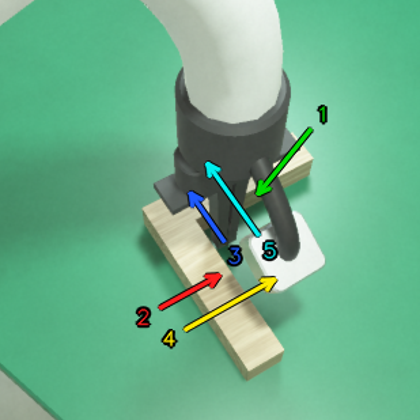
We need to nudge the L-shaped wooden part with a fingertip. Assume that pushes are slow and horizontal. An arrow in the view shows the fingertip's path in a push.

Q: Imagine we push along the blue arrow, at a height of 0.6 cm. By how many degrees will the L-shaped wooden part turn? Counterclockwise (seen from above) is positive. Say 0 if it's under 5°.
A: 0

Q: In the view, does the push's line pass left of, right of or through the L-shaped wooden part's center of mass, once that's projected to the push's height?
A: Through it

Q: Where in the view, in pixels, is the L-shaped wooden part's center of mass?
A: [225, 238]

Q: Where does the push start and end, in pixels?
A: From [223, 241] to [190, 193]
